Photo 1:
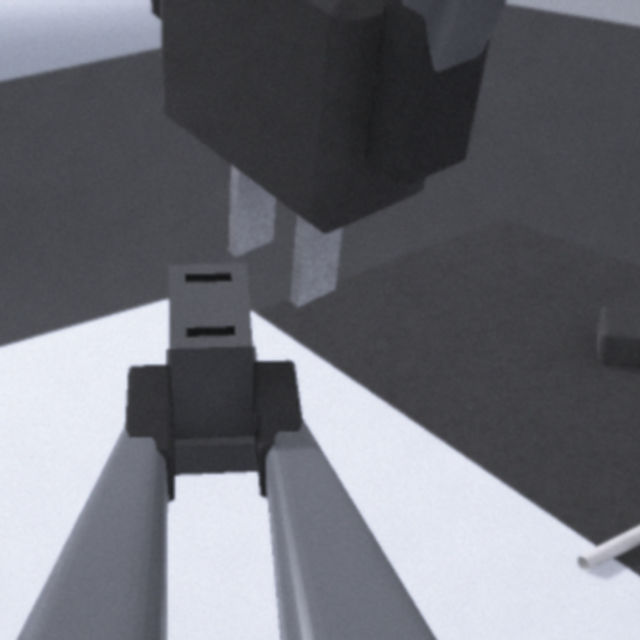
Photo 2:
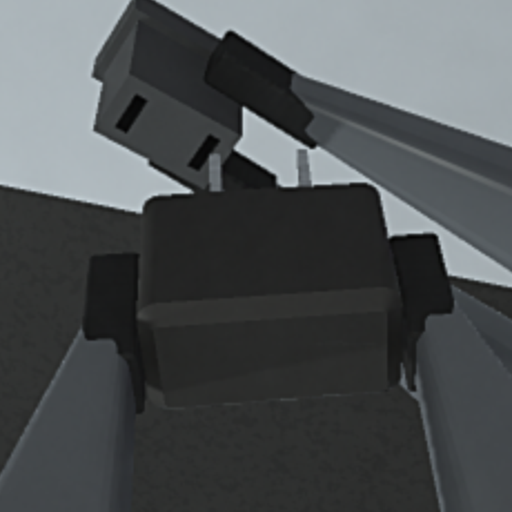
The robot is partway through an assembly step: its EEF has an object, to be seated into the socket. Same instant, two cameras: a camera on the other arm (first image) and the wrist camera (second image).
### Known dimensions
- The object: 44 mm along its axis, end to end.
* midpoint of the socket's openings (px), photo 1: [209, 303]
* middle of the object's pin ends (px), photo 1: [281, 272]
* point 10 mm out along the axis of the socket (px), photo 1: [207, 246]
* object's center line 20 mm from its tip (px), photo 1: [290, 135]
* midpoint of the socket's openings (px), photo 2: [168, 133]
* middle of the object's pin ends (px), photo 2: [259, 168]
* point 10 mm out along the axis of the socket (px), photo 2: [164, 168]
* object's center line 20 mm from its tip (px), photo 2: [265, 246]
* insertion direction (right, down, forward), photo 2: [-0.08, -0.66, 0.74]
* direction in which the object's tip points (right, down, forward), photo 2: [-0.13, -0.65, 0.75]
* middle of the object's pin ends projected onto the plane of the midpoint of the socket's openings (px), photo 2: [260, 122]
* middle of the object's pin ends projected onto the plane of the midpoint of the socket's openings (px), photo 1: [279, 349]

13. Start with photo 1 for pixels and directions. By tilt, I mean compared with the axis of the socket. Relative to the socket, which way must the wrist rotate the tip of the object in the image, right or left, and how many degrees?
Right, 2.6 degrees

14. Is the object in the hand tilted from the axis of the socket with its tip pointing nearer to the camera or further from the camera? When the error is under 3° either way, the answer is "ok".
ok

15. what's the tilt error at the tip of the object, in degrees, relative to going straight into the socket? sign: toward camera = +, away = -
-1.5°

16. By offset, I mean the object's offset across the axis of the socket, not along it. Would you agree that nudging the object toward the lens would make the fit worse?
Yes

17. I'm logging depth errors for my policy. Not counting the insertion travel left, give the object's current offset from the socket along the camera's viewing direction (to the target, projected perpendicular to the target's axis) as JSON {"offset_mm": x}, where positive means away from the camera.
{"offset_mm": -10.5}

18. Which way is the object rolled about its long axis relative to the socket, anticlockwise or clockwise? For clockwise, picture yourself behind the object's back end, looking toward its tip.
anticlockwise

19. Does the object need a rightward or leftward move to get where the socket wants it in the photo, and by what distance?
Leftward, 9.9 mm

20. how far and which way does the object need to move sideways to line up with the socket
9.9 mm left

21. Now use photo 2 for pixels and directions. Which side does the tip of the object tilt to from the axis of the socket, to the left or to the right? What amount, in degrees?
2.6° left
